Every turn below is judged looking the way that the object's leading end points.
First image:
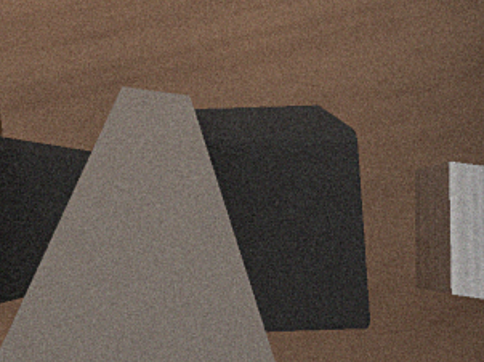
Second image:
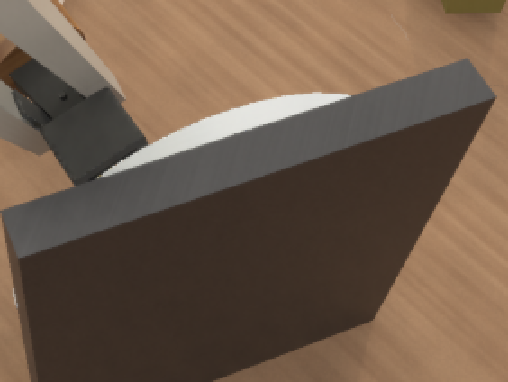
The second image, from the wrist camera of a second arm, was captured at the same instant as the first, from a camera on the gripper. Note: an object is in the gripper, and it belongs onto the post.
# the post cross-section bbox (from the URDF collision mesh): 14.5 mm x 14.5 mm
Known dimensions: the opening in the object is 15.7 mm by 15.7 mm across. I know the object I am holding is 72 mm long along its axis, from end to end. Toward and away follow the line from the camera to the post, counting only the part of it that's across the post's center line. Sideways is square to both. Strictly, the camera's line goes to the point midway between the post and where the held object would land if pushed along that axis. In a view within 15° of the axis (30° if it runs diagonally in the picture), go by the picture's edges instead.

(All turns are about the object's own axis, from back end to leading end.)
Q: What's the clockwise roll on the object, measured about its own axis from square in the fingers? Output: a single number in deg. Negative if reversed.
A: -14
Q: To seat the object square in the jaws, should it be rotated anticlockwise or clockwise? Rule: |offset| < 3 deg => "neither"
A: Clockwise
